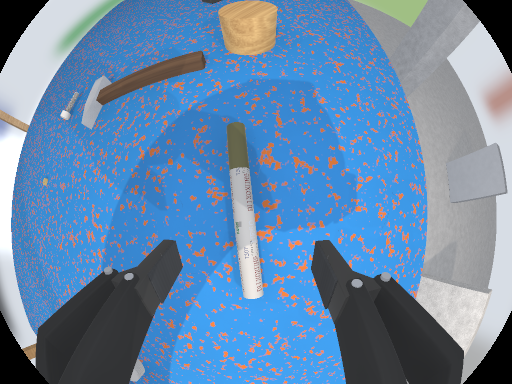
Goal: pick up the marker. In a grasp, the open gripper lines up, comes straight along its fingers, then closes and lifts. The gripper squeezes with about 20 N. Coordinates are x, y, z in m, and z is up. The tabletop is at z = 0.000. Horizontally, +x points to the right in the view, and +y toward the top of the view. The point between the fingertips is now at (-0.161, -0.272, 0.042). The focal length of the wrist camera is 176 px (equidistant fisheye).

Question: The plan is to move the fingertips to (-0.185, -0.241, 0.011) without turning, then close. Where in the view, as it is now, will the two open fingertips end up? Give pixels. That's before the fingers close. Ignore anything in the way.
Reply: (170, 207) and (268, 207)

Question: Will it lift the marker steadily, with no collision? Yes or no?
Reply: Yes

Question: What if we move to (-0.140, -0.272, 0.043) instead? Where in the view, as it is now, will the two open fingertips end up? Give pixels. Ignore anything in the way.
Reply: (210, 257) and (344, 252)

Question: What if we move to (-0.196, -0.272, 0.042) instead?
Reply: (136, 247) and (252, 257)

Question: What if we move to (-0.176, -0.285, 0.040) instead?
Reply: (161, 270) and (286, 277)

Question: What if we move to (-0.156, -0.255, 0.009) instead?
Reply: (203, 226) and (307, 225)
